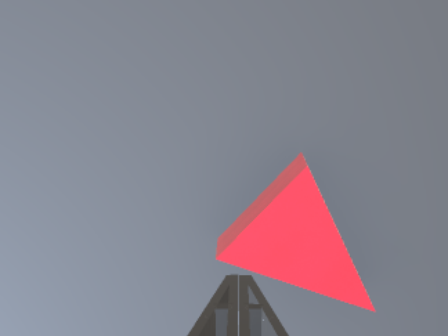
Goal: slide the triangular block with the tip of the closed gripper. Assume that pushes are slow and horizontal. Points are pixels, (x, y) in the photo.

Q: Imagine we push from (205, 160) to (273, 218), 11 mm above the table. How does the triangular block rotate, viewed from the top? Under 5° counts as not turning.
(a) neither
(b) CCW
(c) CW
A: a
